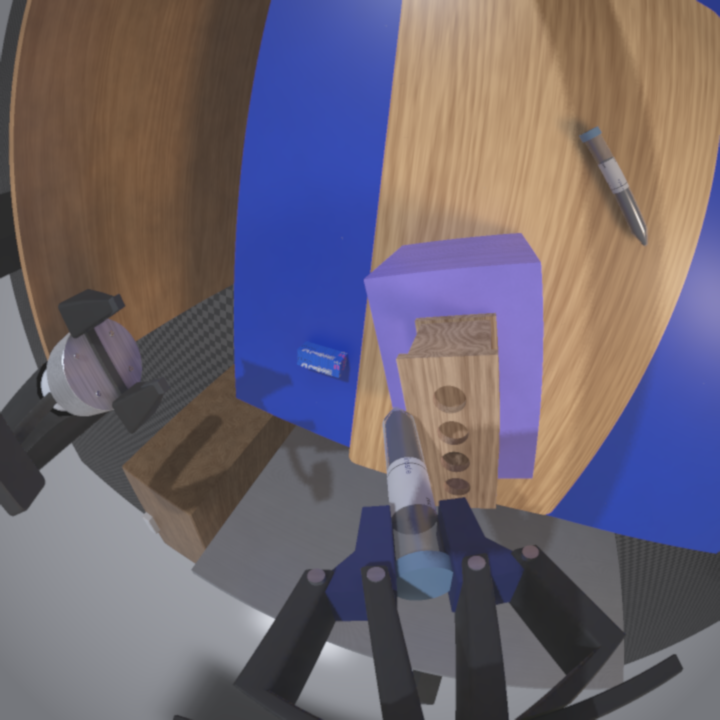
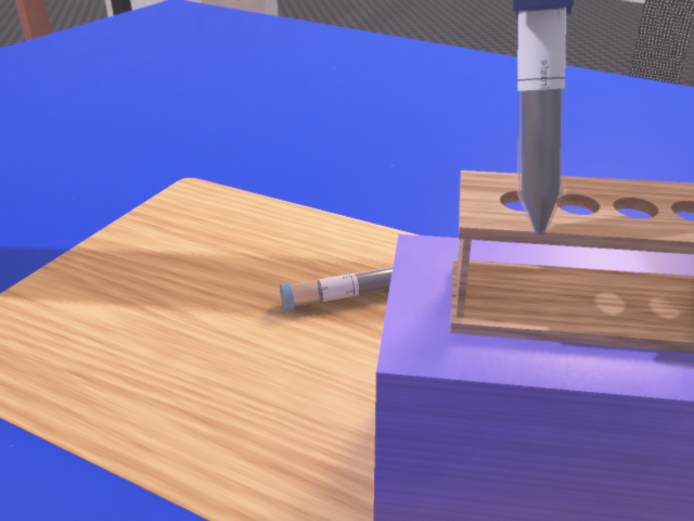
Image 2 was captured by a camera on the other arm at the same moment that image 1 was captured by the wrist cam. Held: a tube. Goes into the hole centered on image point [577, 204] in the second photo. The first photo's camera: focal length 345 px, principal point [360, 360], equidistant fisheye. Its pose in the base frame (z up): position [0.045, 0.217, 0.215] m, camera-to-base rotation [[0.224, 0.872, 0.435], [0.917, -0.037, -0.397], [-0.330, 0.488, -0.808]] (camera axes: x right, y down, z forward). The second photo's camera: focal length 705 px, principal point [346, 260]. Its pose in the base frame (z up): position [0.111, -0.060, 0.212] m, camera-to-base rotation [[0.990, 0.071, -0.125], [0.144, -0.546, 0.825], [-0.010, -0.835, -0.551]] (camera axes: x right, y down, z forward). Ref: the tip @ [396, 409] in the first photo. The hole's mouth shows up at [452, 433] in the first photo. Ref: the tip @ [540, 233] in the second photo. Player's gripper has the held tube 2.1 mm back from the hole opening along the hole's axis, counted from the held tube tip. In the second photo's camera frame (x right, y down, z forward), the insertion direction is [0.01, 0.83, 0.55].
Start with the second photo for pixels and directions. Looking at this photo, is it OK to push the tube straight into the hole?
Not yet. Tilt the tube's tail end 9° to the right and 19° toward the viewer, pivoting on its tip. Shift the tube 11.5 mm to the right and 30.3 mm away from the viewer. Then slide it straight in.
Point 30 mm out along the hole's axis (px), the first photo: [444, 475]
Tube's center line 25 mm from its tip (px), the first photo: [400, 437]
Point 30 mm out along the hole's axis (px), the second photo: [591, 132]
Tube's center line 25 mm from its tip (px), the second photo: [540, 163]
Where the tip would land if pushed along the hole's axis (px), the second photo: [539, 238]
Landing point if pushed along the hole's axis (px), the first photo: [397, 407]

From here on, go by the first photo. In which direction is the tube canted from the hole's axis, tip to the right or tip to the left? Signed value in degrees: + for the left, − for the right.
17

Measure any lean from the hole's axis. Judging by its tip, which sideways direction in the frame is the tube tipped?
Left
